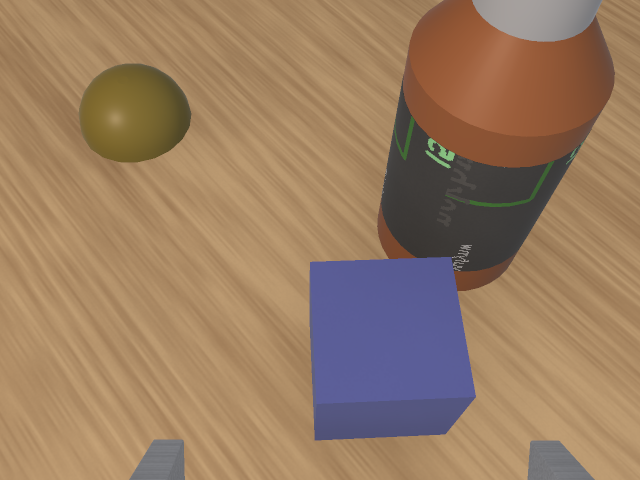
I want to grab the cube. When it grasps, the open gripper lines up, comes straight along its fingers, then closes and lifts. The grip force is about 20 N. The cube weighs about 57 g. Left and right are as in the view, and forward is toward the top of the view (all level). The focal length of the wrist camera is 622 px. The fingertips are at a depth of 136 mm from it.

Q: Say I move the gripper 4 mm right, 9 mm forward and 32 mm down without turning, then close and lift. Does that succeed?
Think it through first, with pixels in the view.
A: Open fingertips: (221, 459) and (499, 460)
Their height above the table: 19 mm
Way in: clear.
Between the pads: nothing. They close 4 mm to the side of it.
Answer: No
